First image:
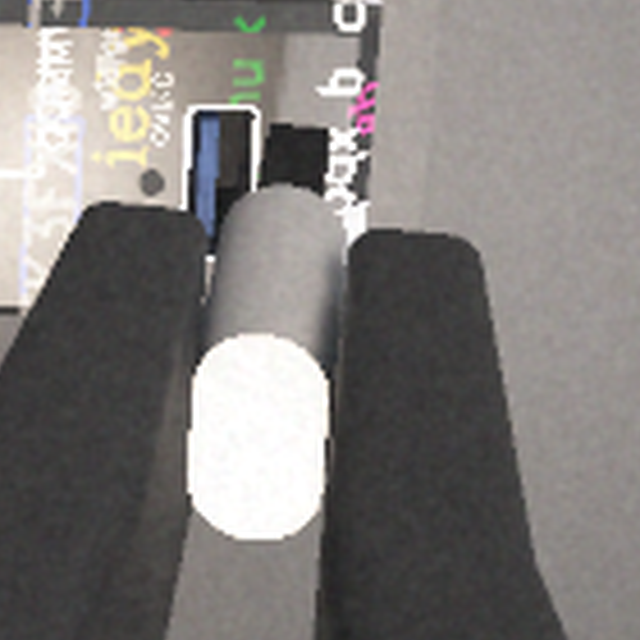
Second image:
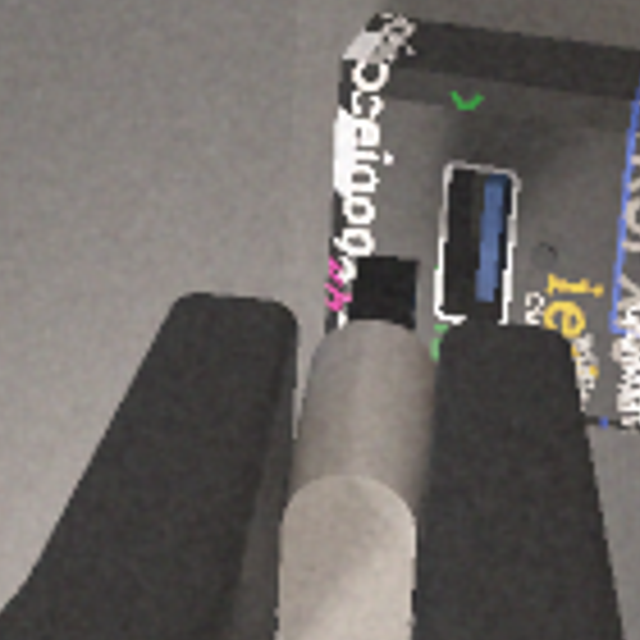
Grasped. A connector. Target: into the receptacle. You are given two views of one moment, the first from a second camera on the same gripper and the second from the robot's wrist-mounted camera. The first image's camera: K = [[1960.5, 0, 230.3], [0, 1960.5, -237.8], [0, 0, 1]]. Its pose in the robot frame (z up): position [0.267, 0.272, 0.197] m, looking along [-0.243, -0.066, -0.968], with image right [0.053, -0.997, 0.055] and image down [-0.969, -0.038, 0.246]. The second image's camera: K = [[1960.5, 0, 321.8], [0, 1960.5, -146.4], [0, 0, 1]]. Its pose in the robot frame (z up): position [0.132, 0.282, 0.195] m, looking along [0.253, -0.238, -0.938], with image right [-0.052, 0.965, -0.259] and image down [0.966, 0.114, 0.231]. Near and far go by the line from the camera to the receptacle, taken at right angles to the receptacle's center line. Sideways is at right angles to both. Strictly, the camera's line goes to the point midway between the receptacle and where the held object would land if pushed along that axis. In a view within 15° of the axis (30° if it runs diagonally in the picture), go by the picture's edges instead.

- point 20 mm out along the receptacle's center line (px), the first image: (234, 317)
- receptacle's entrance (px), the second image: (476, 245)
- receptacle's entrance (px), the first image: (219, 183)
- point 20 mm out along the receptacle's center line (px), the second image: (420, 371)
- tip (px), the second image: (383, 330)
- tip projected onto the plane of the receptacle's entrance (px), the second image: (411, 275)
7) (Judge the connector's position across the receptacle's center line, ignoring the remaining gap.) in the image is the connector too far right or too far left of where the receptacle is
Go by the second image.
too far left
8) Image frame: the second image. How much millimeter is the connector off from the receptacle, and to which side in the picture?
4 mm to the left
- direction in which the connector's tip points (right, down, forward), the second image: [0.10, -0.24, 0.96]
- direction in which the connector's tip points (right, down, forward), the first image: [0.10, -0.24, 0.96]
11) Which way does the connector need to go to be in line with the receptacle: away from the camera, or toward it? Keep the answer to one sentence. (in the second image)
It needs to go toward the camera.
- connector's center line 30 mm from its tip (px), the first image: (257, 437)
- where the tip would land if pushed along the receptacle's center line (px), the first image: (284, 144)
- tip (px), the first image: (295, 200)
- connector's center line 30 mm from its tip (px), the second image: (346, 575)
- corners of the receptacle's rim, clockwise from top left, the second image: (450, 165), (514, 175), (501, 324), (439, 314)
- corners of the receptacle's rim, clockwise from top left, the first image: (191, 108), (255, 110), (246, 256), (183, 255)
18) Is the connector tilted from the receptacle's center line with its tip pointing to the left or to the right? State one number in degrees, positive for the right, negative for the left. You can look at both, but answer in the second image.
-8
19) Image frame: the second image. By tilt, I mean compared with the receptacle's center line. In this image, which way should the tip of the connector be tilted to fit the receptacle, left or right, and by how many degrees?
Right, 8 degrees
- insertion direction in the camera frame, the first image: [-0.06, -0.25, 0.97]
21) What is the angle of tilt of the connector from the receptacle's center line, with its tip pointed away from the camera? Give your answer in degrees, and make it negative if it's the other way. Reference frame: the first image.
1
